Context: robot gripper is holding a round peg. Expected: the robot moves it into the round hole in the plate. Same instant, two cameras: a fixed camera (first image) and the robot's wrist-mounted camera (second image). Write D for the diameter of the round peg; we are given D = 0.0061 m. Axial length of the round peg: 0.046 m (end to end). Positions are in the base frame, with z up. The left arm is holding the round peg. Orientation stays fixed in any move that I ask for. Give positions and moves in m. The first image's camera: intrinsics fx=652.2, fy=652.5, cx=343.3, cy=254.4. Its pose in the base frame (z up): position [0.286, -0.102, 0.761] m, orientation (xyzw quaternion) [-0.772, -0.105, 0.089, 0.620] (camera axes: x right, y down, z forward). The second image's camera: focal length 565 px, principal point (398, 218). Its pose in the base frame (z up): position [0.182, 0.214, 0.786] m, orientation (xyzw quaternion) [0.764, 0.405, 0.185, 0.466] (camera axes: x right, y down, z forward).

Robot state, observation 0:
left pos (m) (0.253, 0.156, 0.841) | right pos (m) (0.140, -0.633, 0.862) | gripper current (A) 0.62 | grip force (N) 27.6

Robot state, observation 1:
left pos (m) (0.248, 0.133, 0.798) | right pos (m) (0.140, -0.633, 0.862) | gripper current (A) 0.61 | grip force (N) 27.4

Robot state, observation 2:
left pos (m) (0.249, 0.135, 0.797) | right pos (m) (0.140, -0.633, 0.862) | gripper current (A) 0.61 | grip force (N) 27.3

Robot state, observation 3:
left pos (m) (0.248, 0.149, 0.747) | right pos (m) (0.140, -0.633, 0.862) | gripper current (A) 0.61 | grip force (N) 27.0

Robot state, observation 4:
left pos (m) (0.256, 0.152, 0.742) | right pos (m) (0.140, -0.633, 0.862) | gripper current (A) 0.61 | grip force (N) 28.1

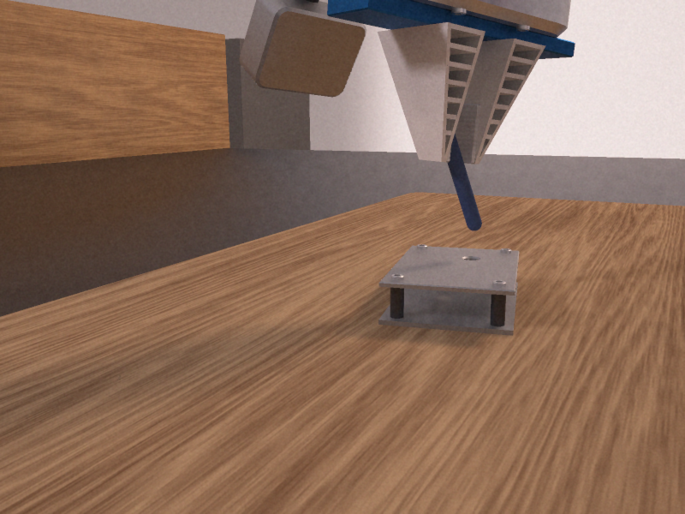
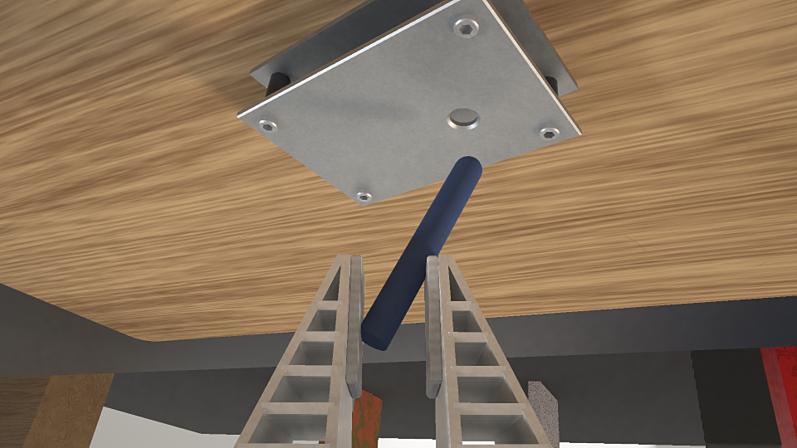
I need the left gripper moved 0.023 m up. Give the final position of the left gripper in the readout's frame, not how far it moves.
(0.256, 0.152, 0.765)
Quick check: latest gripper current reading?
0.61 A
